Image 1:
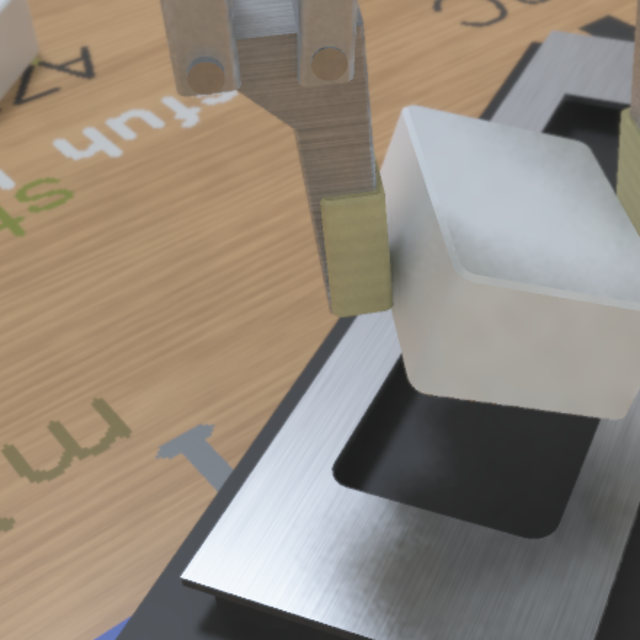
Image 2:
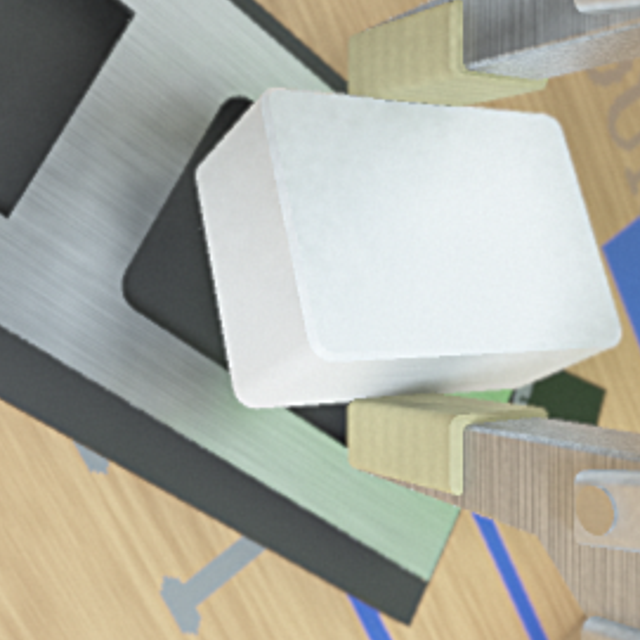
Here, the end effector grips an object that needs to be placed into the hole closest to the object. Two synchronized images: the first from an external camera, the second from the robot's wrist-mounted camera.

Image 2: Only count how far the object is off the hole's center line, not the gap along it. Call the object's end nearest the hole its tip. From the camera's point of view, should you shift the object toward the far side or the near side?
The far side
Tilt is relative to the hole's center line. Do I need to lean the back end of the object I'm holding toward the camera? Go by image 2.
No.
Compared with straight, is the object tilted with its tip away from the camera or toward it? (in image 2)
It's tilted with its tip away from the camera.
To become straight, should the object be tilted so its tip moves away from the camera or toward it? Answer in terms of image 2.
It should be tilted so its tip moves toward the camera.
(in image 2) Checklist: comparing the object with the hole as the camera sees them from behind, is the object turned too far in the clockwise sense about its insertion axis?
No
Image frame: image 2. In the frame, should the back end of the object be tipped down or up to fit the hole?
down
